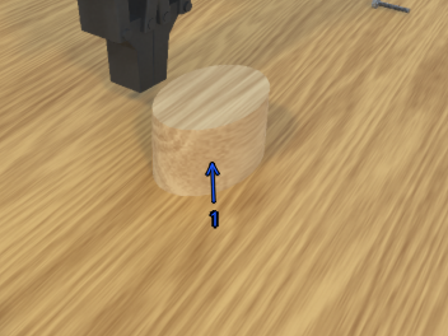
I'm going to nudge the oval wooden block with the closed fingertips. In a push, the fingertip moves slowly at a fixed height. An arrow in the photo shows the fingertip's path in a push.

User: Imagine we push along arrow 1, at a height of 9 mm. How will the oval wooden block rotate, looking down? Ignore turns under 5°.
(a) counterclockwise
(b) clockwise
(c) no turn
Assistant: c
